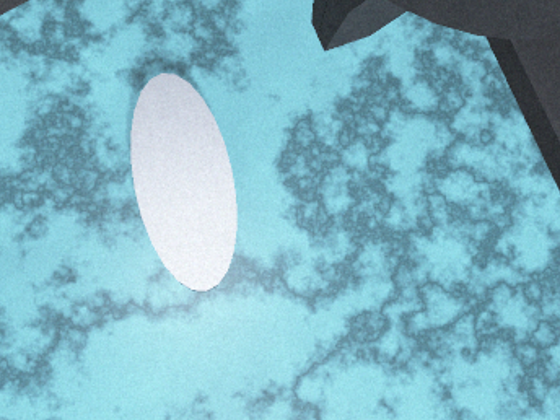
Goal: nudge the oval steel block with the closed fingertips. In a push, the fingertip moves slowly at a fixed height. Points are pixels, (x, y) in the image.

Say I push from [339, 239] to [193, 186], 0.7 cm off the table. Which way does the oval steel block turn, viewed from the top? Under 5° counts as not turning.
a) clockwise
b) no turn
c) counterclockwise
b
